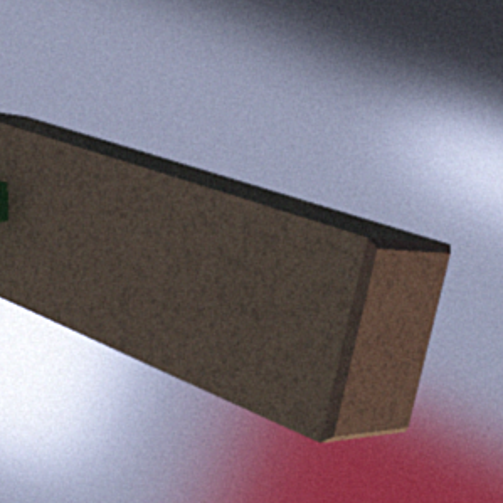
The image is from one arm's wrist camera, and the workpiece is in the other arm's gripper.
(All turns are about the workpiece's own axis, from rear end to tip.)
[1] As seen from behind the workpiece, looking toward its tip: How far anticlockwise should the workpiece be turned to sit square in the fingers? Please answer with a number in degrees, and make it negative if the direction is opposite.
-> 7

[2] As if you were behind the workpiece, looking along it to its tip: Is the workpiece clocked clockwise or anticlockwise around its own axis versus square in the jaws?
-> clockwise
